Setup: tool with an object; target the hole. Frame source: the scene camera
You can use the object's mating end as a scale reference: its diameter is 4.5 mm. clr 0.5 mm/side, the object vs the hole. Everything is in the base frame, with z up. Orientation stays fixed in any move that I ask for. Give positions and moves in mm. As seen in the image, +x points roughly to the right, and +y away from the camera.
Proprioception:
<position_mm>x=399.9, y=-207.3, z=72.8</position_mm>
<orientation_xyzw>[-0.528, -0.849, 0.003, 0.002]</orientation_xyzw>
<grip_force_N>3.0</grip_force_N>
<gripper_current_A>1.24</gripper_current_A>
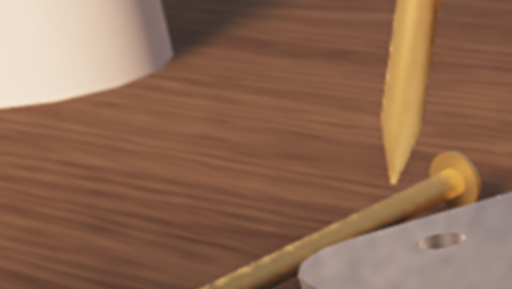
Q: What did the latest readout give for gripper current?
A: 1.24 A
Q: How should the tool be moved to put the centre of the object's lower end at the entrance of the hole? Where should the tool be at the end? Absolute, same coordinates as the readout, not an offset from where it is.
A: x=403.7, y=-205.8, z=65.0
